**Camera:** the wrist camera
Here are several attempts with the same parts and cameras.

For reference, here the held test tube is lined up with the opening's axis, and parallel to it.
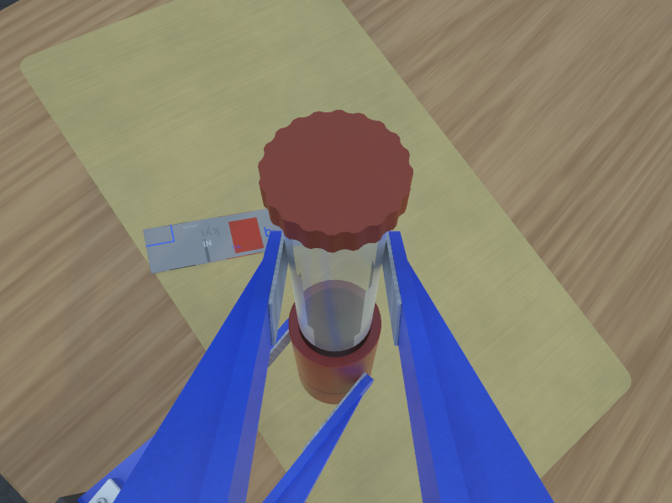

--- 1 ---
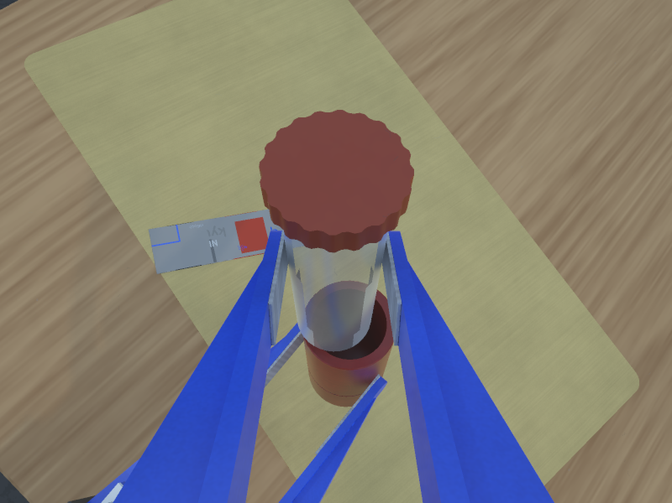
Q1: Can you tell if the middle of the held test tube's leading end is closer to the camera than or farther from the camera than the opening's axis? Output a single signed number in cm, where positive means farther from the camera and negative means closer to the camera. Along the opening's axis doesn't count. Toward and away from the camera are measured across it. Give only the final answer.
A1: +0.14
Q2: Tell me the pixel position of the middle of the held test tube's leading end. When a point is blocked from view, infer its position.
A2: (334, 316)

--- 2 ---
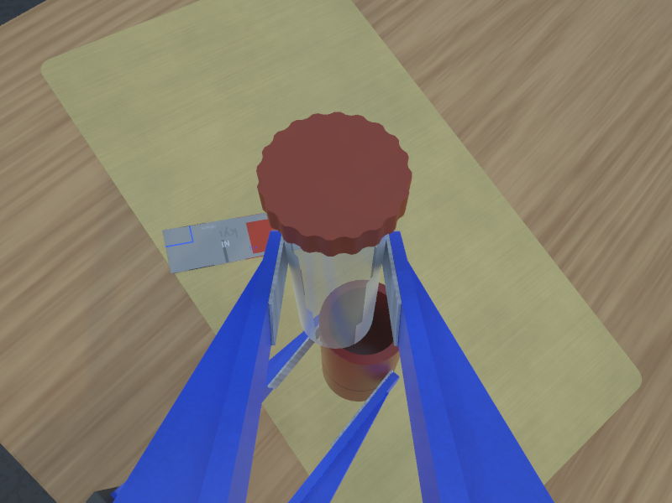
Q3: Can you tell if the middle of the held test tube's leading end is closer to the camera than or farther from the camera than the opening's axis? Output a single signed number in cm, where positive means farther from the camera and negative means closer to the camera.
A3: -0.22
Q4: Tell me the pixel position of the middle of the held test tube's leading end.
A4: (336, 313)

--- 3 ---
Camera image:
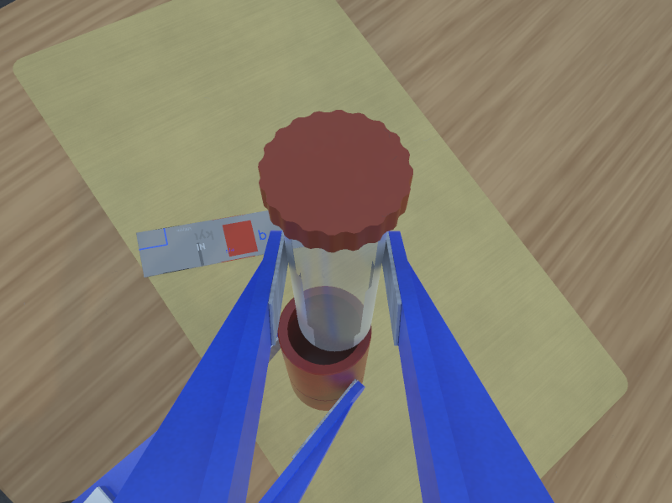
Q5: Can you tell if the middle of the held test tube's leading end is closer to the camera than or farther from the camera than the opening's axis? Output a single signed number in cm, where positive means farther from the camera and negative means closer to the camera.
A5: +0.29
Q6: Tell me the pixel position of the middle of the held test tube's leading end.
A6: (334, 316)

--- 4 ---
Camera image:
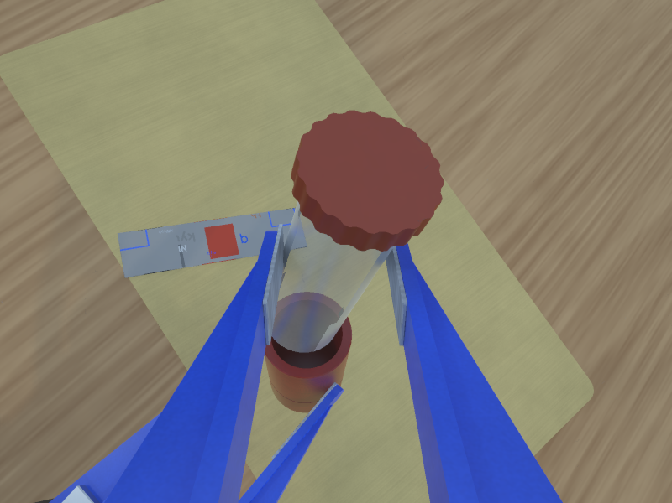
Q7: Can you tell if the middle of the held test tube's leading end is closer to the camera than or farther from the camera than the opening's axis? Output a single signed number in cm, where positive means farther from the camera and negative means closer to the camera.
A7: +0.14
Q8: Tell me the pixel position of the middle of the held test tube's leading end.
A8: (301, 317)

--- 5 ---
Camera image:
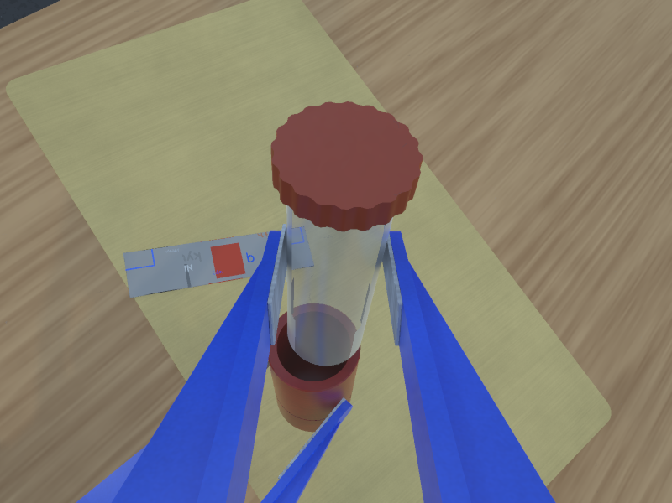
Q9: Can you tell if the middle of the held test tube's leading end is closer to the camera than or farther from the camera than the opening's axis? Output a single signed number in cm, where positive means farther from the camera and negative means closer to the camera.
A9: +0.18
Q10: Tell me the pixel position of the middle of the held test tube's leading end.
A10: (325, 331)

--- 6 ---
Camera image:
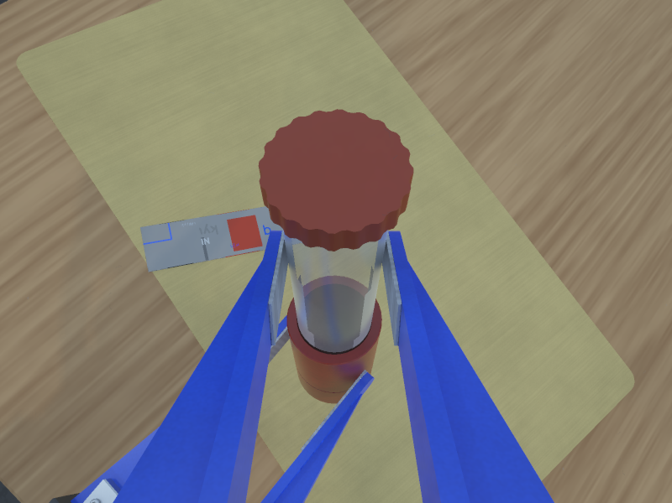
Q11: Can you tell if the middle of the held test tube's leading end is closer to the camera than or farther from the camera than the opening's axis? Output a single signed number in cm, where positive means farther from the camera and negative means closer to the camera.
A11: +0.01
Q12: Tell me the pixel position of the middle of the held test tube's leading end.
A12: (334, 317)
